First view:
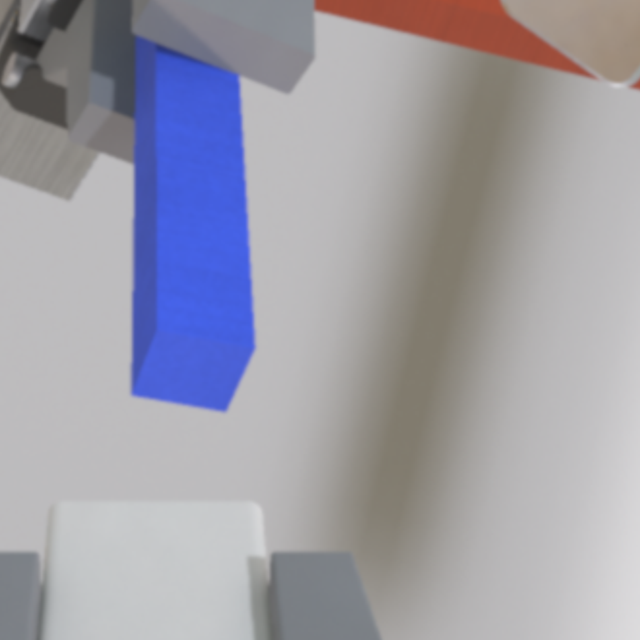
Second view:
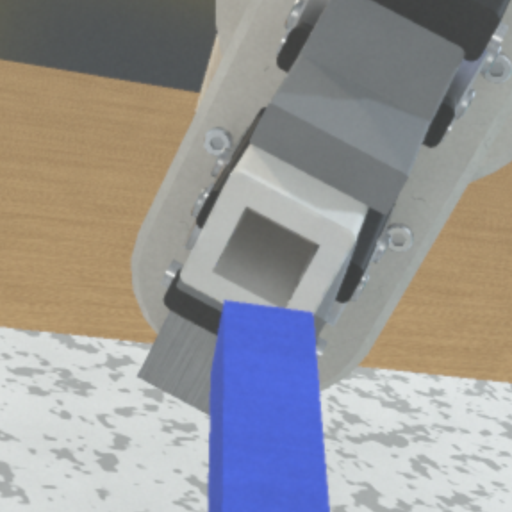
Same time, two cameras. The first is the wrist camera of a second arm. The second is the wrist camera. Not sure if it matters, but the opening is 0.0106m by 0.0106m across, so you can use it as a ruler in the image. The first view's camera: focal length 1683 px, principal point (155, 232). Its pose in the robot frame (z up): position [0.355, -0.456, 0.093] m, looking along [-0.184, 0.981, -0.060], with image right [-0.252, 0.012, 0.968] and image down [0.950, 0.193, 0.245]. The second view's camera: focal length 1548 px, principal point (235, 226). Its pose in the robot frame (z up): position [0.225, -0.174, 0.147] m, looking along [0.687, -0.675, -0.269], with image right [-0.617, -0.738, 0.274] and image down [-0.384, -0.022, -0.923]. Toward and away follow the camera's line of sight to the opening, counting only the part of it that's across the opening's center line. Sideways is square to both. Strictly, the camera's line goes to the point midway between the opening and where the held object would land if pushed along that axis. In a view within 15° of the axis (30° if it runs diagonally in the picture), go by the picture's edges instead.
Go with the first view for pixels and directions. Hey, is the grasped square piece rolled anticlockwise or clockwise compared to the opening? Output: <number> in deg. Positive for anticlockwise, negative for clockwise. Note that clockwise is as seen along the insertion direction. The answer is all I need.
15
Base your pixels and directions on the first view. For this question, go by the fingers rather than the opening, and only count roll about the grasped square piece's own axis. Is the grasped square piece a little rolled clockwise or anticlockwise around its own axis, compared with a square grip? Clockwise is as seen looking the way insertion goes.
Clockwise
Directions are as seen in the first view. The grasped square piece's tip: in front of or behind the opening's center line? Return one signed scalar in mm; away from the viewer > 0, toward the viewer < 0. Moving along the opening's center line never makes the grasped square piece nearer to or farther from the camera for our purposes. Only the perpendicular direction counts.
-3.8
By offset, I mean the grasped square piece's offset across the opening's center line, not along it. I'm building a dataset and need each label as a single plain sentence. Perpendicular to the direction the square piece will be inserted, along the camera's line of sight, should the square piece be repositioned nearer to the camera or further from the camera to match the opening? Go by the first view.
It should be repositioned further from the camera.
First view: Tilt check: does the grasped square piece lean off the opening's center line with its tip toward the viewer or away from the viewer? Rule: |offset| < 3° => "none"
Away
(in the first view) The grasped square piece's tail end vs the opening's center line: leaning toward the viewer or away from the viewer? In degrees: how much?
14° toward
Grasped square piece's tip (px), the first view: (192, 372)
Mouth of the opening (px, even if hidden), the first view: (155, 581)
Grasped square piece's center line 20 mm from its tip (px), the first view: (189, 231)
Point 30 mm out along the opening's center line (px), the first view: (155, 382)
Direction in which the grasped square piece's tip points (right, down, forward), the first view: [0.00, 0.69, -0.72]
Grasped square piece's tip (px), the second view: (261, 343)
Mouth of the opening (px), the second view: (265, 258)
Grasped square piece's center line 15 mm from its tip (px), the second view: (263, 424)
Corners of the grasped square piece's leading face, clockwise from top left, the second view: (224, 299), (313, 312), (296, 385), (210, 373)
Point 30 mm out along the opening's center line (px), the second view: (208, 368)
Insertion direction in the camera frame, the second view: [0.23, -0.38, 0.90]
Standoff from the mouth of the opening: 26.0 mm
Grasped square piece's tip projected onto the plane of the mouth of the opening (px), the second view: (304, 250)
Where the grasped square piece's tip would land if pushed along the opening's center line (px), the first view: (198, 545)
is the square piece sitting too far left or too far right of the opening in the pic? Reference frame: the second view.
too far right
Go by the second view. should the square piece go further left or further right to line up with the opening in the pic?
further left
